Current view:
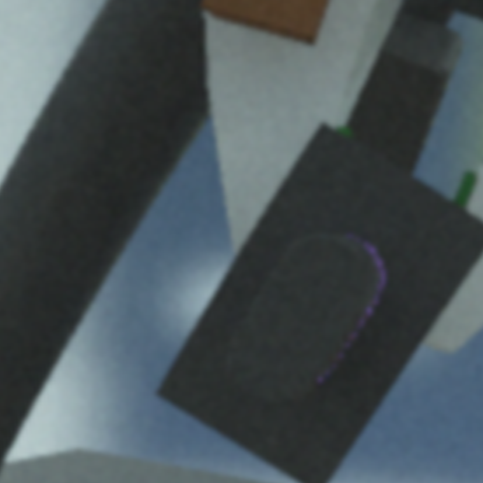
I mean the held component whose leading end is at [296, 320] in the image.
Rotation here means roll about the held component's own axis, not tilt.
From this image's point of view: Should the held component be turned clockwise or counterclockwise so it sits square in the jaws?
Counterclockwise

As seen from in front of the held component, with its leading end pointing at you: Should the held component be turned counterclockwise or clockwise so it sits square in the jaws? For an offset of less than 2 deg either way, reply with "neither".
Counterclockwise

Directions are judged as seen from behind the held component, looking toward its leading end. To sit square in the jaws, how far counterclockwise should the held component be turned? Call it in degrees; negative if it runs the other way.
-13
